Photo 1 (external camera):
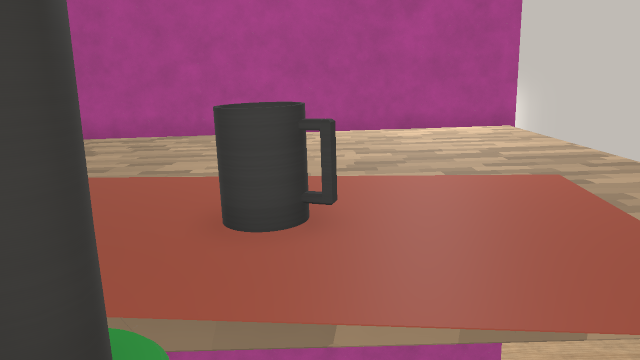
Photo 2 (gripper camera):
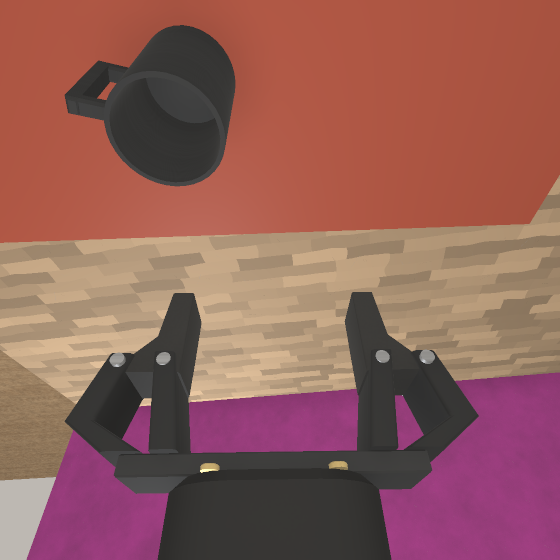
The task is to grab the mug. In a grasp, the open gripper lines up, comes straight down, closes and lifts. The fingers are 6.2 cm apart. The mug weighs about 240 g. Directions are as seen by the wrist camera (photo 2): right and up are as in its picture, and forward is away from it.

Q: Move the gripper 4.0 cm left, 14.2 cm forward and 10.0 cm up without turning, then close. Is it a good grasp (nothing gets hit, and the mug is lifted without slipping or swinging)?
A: No
